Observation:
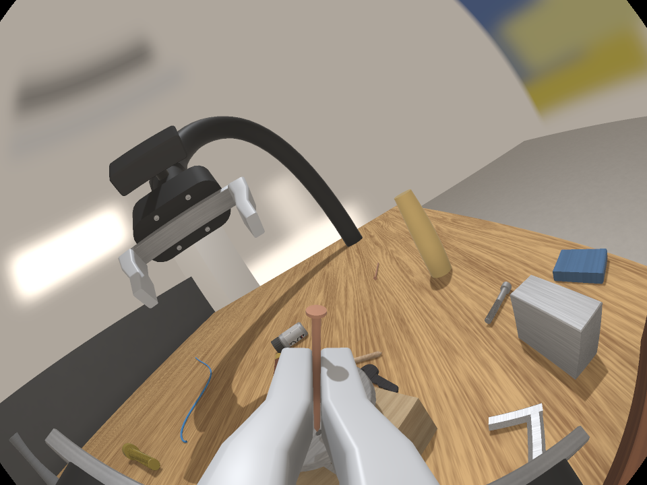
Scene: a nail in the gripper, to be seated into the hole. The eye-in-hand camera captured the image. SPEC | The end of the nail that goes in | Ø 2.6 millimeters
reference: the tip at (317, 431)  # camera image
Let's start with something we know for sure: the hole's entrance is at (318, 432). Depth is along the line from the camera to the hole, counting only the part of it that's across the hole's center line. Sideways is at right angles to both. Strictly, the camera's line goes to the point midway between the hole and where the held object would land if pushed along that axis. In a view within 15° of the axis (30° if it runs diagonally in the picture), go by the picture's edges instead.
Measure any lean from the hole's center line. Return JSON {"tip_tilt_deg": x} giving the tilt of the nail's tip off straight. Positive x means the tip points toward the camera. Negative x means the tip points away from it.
{"tip_tilt_deg": -26}
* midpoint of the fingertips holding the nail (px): (316, 372)
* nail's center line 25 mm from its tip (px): (316, 398)
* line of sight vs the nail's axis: 30 degrees
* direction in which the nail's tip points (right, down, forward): [-0.01, 0.97, 0.26]
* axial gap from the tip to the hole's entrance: 2.8 mm
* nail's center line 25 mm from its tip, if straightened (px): (281, 397)
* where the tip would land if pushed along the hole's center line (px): (320, 434)
